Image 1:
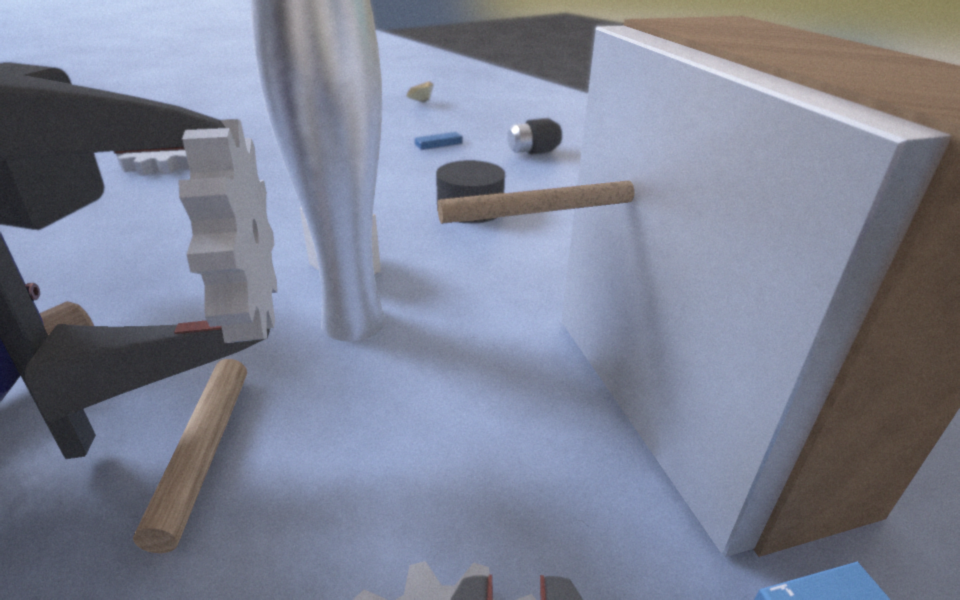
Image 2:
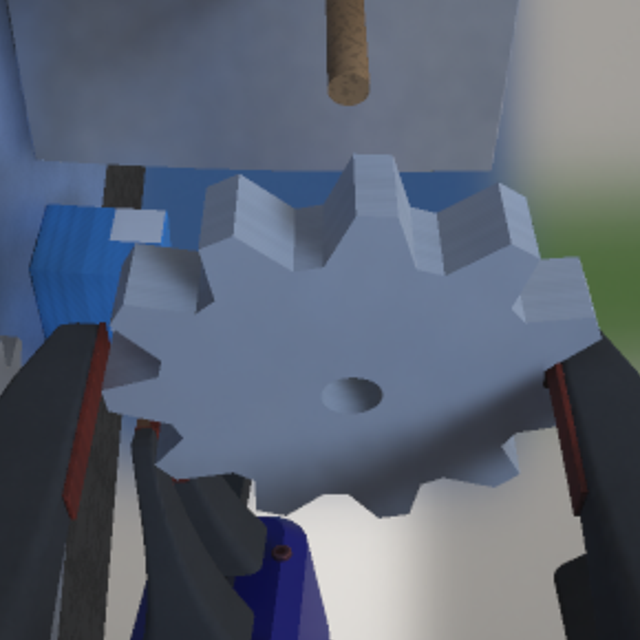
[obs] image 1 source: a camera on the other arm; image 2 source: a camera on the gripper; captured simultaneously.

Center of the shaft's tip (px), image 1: (440, 211)
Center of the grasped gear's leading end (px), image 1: (255, 231)
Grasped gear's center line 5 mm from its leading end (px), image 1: (234, 233)
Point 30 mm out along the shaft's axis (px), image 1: (324, 224)
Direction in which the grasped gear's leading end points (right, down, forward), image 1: [0.98, -0.10, 0.18]
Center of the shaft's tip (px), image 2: (348, 89)
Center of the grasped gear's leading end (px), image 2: (350, 334)
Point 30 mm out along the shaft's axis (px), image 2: (354, 241)
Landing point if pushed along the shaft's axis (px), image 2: (342, 77)
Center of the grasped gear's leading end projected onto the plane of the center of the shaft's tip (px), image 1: (438, 211)
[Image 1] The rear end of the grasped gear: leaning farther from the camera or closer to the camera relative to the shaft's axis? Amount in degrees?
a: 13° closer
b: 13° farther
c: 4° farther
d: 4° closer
c
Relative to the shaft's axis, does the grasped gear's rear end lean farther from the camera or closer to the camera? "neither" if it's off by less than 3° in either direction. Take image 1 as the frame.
Farther
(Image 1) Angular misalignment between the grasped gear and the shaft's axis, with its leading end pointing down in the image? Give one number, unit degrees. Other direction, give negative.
2
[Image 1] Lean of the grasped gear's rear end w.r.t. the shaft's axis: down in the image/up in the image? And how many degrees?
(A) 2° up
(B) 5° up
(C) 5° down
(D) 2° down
A
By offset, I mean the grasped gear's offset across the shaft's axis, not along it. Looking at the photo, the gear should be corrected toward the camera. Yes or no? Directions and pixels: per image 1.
Yes
